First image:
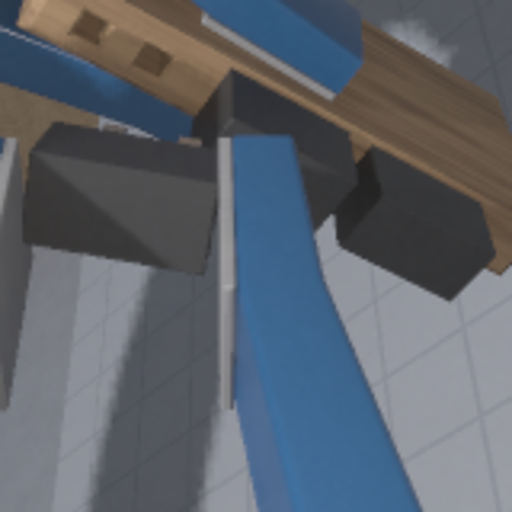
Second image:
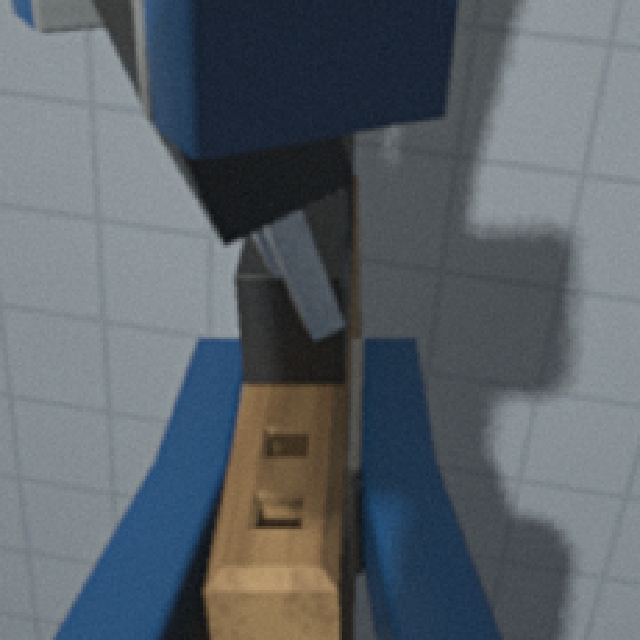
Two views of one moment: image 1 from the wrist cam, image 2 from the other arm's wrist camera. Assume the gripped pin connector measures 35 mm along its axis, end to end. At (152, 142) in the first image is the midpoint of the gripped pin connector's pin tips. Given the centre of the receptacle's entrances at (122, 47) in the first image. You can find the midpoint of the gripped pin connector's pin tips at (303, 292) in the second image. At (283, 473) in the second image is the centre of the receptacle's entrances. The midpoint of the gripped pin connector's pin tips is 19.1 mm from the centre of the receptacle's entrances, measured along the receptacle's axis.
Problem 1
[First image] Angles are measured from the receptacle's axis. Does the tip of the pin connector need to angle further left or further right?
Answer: Further left

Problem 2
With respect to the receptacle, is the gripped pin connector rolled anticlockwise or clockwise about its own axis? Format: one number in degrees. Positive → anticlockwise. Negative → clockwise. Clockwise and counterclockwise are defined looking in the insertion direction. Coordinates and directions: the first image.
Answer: 23.6

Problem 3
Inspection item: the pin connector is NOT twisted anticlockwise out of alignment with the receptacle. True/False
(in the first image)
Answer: False

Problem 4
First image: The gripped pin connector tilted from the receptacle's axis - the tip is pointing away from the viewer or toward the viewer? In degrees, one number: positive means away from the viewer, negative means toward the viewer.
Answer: 18.2

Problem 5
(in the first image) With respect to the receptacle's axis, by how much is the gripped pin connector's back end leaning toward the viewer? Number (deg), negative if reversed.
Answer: 18.2

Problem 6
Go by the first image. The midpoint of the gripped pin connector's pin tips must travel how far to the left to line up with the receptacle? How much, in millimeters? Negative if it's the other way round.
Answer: 6.3

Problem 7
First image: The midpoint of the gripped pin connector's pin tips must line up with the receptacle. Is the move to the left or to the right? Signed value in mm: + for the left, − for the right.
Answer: 6.3

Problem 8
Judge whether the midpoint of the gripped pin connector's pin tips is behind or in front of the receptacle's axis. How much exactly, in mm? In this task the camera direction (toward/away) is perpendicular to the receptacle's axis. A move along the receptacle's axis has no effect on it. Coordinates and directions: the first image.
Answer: Behind, 5.8 mm

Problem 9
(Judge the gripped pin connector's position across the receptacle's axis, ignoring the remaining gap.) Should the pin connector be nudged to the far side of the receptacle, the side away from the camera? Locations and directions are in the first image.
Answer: No

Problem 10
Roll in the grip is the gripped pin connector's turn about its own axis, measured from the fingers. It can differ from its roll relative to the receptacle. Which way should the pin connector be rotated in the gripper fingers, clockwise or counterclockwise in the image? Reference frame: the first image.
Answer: Counterclockwise
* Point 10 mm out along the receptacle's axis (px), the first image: (118, 78)
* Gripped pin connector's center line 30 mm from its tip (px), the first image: (123, 202)
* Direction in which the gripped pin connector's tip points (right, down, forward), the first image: [0.08, -0.31, 0.95]
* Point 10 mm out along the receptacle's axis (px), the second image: (278, 402)
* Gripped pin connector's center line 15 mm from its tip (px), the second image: (259, 185)
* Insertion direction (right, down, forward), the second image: [0.00, 0.82, 0.57]
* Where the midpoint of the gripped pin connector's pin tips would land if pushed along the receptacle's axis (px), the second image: (310, 430)
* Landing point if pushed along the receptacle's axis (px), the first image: (156, 79)

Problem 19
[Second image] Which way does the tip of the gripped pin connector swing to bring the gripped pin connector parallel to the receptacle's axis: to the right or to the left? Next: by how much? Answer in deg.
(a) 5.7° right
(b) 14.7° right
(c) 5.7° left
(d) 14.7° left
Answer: d

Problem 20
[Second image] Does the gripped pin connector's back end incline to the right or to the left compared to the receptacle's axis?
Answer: Left
